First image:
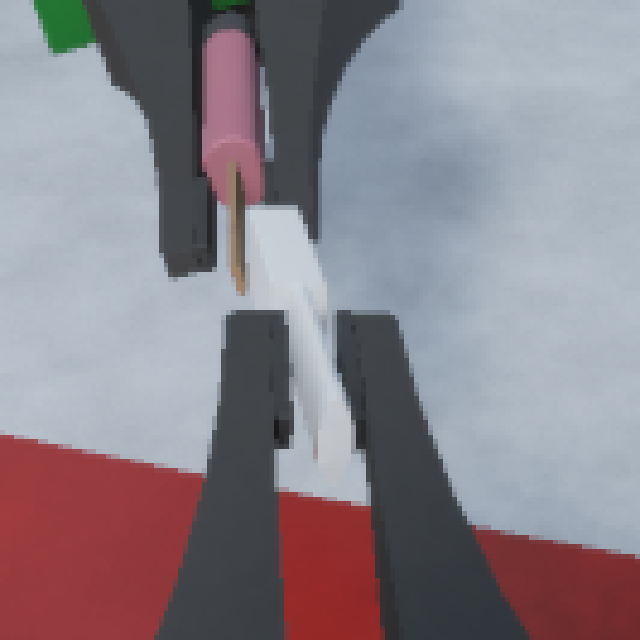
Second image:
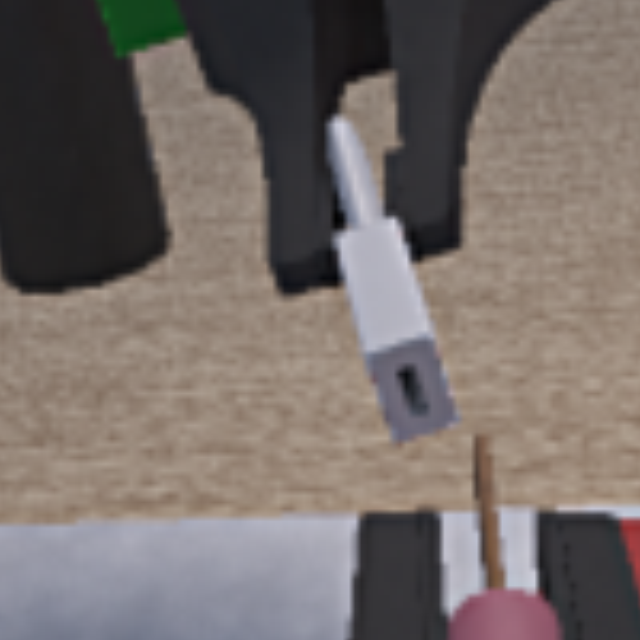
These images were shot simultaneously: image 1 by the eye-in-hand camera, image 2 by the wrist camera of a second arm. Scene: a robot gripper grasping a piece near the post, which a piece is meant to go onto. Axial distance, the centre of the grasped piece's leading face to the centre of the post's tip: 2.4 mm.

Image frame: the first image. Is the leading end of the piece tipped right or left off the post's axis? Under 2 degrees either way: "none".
left
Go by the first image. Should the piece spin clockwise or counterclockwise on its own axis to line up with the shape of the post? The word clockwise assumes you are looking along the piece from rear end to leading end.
counterclockwise
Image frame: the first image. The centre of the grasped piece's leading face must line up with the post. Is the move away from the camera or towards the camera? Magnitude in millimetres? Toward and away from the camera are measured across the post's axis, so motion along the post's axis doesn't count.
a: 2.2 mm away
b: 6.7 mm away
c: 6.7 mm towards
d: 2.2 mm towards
b
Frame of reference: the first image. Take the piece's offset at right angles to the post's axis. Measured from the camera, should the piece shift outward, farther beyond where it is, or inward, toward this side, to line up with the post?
Outward
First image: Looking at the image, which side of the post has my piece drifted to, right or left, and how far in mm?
Right, 4.8 mm
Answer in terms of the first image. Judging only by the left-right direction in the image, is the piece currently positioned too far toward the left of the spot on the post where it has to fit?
No
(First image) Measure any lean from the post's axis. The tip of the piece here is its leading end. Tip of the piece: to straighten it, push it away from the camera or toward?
Toward
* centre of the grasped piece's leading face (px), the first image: (272, 243)
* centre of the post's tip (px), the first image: (238, 279)
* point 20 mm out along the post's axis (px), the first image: (240, 360)
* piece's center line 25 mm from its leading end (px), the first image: (299, 326)
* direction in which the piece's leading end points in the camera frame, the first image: [-0.08, -0.42, 0.91]
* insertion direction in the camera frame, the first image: [0.01, -0.50, 0.86]
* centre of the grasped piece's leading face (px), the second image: (412, 391)
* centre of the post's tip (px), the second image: (480, 456)
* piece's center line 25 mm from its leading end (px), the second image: (378, 266)
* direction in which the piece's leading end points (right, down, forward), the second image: [0.10, 0.55, -0.83]
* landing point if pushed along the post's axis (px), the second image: (413, 403)
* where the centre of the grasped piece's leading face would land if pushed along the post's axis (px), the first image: (272, 234)
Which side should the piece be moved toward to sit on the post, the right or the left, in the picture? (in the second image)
right
